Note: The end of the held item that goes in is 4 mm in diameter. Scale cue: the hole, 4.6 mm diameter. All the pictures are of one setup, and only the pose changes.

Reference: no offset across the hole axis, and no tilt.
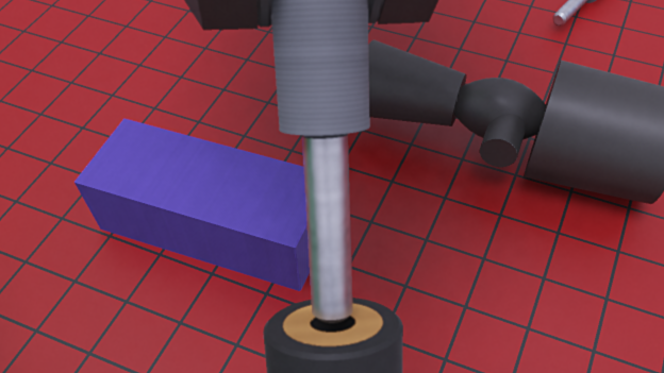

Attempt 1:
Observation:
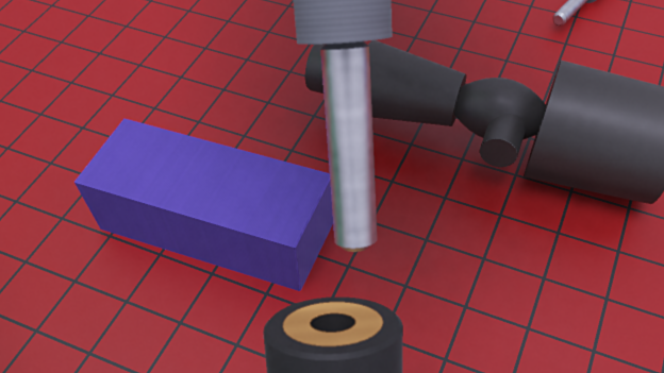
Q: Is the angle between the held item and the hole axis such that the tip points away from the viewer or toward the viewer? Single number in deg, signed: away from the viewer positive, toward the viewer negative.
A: 2
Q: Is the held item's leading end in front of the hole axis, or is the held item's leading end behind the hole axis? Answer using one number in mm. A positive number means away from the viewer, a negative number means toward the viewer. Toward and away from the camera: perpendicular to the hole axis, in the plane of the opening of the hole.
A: 0.5
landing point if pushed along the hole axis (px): (358, 319)

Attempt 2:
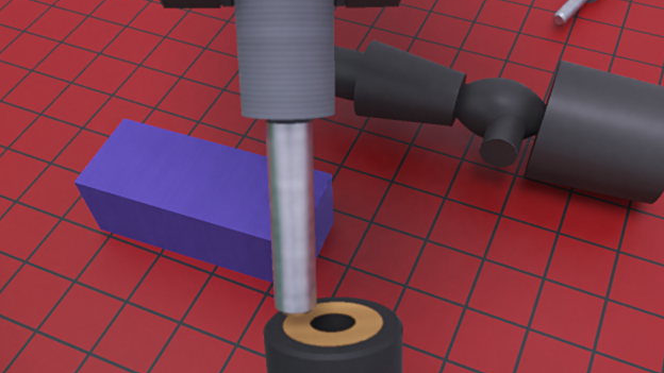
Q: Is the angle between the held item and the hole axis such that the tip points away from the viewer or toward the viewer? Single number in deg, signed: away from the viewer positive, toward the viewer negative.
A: -1
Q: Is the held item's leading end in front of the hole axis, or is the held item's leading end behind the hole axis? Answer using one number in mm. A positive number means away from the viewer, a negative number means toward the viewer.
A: -1.2
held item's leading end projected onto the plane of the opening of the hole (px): (297, 330)

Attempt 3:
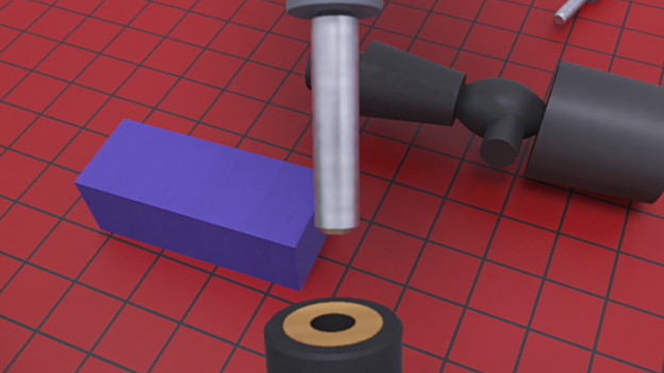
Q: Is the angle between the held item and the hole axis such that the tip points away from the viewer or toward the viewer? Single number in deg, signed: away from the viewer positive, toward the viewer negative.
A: -9
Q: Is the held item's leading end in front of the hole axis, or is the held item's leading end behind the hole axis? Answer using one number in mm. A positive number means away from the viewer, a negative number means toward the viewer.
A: -2.1
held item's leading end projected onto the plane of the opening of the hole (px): (340, 331)

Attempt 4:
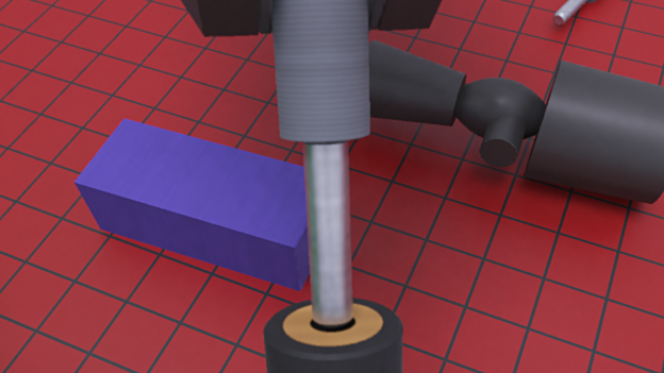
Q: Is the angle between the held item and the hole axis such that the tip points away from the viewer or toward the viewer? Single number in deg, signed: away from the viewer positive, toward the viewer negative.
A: 0
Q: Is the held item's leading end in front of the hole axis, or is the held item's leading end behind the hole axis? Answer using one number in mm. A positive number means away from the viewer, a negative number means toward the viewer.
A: 0.0
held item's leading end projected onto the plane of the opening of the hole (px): (333, 322)
